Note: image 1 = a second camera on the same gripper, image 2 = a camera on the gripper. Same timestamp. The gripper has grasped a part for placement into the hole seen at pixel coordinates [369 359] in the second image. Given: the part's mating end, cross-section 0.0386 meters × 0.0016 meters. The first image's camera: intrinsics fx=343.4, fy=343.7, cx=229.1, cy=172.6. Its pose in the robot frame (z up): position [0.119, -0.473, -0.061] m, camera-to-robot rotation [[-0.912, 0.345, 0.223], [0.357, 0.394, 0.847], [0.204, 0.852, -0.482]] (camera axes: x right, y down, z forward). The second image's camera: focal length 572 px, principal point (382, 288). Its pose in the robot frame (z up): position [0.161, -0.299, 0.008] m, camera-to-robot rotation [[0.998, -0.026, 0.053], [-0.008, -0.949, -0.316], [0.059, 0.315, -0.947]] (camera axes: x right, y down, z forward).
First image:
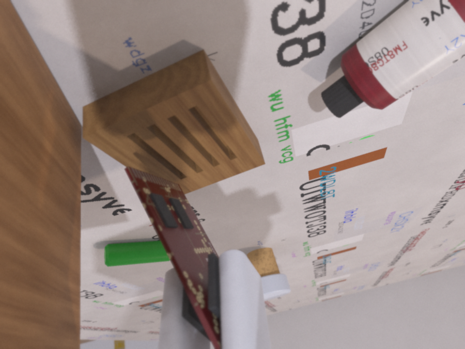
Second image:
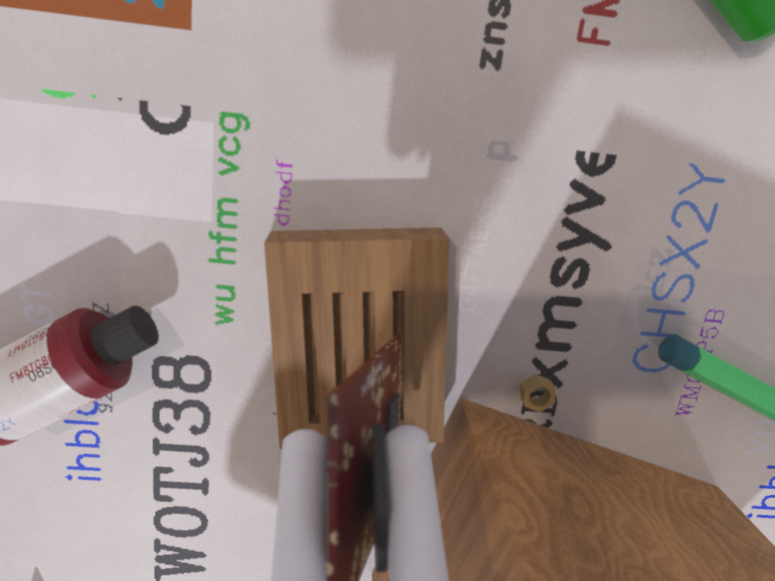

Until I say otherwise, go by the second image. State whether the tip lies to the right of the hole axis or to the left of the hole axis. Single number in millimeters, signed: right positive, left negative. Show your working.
Tip at (397, 407), hole at (369, 359)
Gap along the axis ≈ 12.7 mm
Pushed straight in, it lands at (394, 384)
Its miss has a component of 21.1 px right
Scale that way ≈ 3.52 px/mm
Offset = 21.1 / 3.52 = 6.0 mm
Final answer: 6.0
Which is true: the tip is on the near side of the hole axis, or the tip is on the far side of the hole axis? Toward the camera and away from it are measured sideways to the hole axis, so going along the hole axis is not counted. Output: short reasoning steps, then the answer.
The second image: tip at (397, 407), hole at (369, 359)
The first image: tip at (155, 177), hole at (178, 151)
Let g be the gap along the axis, d the offset away from the second image's camera, and s the offset to the right in the second image
s ≈ 6.0 mm
In the second image it looks 13.3 mm out along the axis: 0.43 g + 0.9 d - 0.04 s = 13.3
In the first image it looks 7.8 mm out along the axis: 0.83 g - 0.48 d + 0.28 s = 7.8
Solving: g = 12.6 mm, d = 9.0 mm
Final answer: Far side
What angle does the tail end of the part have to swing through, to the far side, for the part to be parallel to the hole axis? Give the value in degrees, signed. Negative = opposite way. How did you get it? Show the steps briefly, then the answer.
Tip at (397, 407)
50 mm back along its center line: (353, 481)
If it were straight, that would be at (420, 547)
The difference has a component of 63.0 px to the near side
At about 4.53 px/mm, that's 63.0 / 4.53 = 13.9 mm
Its tail end leans asin(13.9 / 50) = 16° that way, so its tip points to the far side
Final answer: 16
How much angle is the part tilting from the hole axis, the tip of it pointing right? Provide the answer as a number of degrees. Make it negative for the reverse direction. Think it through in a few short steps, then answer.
Tip at (397, 407)
50 mm back along its center line: (353, 481)
If it were straight, that would be at (420, 547)
The difference has a component of 57.7 px left
At about 5.52 px/mm, that's 57.7 / 5.52 = 10.5 mm
Its tail end leans asin(10.5 / 50) = 12° that way, so its tip points right
Final answer: 12
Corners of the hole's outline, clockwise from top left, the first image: (146, 127), (154, 124), (203, 170), (197, 173)
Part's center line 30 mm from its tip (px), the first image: (194, 250)
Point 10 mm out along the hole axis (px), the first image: (182, 173)
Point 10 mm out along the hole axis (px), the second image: (370, 375)
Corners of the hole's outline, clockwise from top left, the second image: (362, 291), (374, 291), (376, 421), (364, 422)
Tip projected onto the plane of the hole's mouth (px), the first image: (151, 148)
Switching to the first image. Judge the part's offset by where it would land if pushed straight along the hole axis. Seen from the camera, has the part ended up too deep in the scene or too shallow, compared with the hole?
Too shallow
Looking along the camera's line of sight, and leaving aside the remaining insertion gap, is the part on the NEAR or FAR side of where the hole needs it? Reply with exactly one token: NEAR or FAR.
NEAR
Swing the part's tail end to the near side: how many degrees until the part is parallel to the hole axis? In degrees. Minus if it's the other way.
8
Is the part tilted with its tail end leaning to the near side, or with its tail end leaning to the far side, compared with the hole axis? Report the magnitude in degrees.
Far side, 8°
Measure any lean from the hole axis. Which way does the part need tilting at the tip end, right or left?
Right
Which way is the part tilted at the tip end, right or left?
Left
